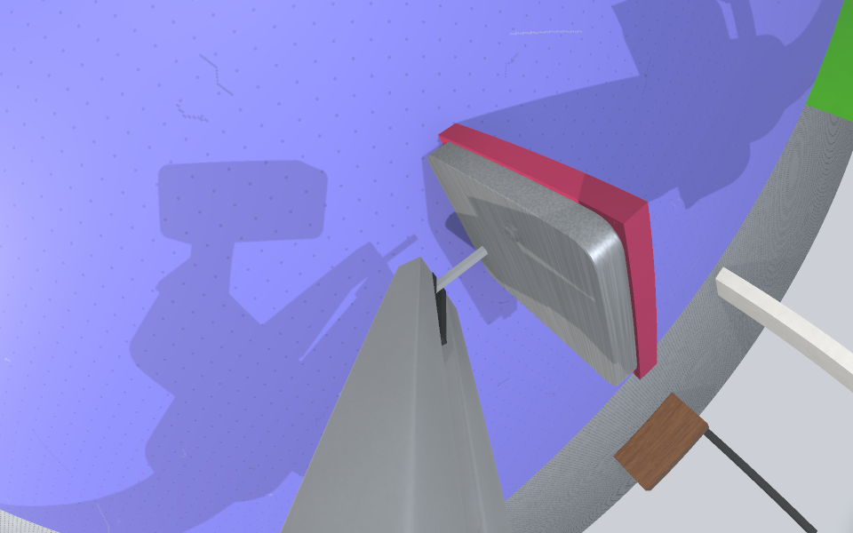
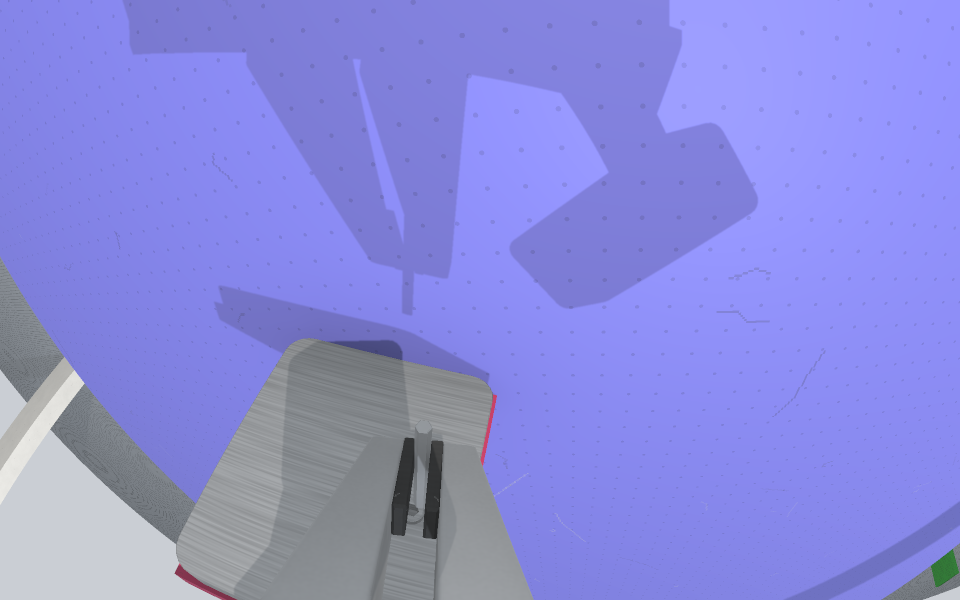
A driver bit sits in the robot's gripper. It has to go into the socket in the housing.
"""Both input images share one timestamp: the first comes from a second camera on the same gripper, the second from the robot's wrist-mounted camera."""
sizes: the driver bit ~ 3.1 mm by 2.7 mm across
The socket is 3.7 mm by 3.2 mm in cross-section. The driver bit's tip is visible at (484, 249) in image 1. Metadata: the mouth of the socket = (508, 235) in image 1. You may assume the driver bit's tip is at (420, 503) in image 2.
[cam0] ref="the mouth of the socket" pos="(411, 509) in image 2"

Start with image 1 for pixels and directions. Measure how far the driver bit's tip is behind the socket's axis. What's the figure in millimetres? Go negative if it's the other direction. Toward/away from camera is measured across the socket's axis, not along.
-3
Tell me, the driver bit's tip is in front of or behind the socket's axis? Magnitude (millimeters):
3 mm in front
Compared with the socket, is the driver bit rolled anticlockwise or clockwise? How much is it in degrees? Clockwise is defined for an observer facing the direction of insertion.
9.2 degrees anticlockwise
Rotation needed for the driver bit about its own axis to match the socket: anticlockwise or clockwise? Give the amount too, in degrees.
9.2 degrees clockwise
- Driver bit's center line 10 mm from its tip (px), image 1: (456, 271)
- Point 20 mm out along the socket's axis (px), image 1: (454, 276)
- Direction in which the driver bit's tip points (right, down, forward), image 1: [0.80, -0.60, 0.08]
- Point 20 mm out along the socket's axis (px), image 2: (411, 473)
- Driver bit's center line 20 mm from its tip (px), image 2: (421, 462)
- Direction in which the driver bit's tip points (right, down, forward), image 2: [-0.12, 0.76, 0.64]
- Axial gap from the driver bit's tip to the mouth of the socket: 9 mm
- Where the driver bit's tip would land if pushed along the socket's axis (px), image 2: (419, 517)
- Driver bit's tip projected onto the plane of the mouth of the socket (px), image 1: (509, 231)
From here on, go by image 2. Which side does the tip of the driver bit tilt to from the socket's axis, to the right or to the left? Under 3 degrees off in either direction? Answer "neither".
neither
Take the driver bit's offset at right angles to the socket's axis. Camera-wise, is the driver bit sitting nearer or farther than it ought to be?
nearer
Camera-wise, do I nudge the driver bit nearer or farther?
farther
